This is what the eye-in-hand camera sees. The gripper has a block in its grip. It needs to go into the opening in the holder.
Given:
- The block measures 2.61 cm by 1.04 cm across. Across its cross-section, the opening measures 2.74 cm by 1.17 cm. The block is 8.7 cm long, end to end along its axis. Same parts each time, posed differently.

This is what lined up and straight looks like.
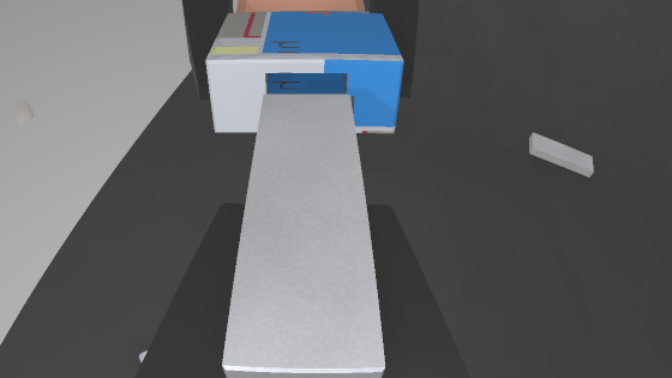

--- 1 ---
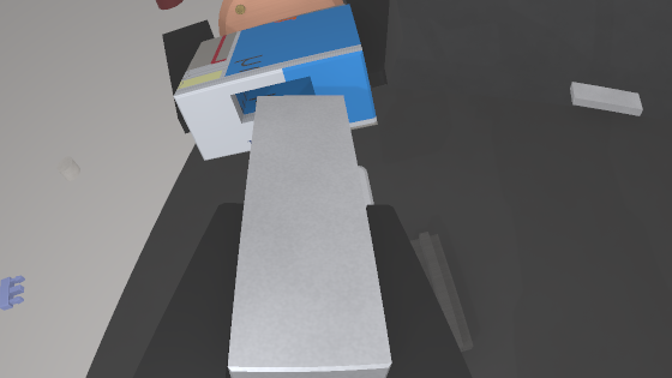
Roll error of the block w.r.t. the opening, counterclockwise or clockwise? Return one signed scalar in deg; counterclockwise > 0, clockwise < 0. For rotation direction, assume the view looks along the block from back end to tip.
-15
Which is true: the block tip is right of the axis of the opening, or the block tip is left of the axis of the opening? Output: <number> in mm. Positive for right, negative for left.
9
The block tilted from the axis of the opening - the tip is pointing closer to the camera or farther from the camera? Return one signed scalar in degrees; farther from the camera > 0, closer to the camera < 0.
1
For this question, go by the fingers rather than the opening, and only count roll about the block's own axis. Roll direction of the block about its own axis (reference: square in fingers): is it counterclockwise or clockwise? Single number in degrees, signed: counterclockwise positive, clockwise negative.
0
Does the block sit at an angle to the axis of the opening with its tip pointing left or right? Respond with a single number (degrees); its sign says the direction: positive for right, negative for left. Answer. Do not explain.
-2
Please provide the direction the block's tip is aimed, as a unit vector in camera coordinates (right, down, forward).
[-0.01, -0.61, 0.79]

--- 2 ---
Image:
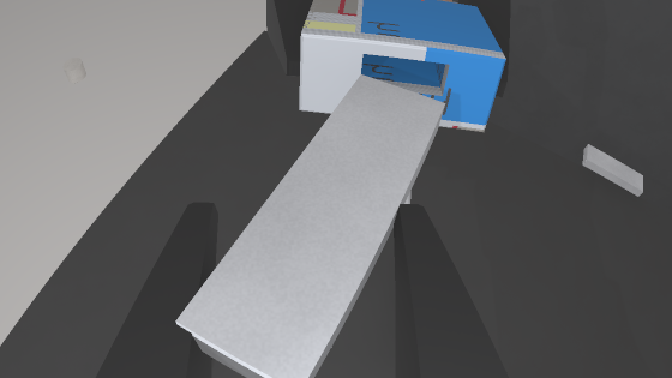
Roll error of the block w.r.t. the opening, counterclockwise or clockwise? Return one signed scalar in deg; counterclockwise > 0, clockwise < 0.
-1
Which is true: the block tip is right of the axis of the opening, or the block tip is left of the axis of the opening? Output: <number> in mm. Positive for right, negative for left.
-2
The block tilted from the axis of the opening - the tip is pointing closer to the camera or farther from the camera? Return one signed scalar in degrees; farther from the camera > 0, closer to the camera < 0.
-2
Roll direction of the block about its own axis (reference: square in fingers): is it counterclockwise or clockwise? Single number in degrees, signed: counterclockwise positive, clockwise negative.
-1
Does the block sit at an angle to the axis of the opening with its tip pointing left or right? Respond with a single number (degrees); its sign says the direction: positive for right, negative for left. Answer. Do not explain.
21
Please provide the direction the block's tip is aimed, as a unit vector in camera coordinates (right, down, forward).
[0.49, -0.64, 0.59]

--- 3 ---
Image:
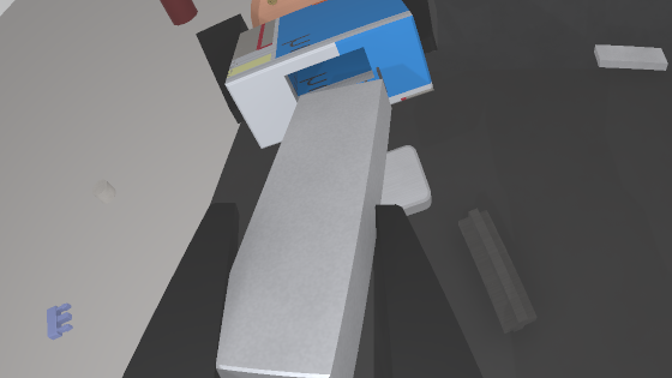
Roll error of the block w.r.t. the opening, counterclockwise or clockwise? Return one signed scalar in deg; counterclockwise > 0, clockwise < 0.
-1
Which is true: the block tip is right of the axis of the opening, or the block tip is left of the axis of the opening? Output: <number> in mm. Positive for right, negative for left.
4
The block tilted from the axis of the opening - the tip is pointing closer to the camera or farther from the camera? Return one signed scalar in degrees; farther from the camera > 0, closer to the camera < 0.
-2
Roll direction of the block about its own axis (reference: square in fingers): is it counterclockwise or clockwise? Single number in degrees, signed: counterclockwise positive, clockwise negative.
22
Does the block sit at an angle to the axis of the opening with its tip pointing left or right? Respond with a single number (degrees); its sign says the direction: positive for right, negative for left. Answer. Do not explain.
14
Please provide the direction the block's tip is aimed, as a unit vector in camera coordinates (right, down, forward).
[0.23, -0.66, 0.72]

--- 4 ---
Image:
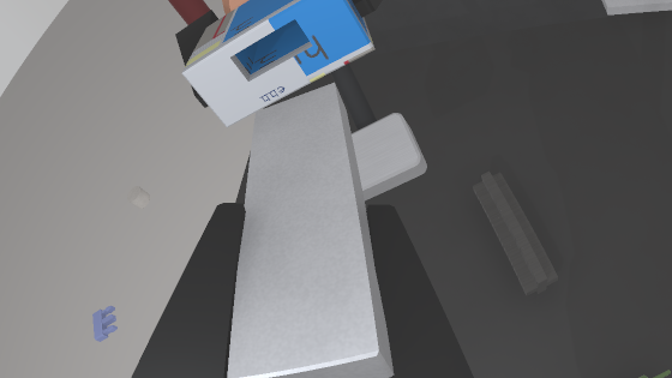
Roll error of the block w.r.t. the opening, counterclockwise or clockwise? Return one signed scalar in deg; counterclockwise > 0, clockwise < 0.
-9
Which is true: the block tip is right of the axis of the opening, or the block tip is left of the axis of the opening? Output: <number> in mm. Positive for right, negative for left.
12
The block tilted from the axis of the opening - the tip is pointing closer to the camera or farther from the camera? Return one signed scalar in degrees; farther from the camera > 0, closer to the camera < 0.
1
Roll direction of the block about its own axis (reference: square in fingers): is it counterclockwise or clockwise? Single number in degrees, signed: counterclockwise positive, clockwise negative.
23
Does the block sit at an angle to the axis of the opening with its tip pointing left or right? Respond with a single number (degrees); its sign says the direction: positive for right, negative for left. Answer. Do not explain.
-2
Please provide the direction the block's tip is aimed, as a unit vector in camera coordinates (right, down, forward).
[-0.01, -0.60, 0.80]
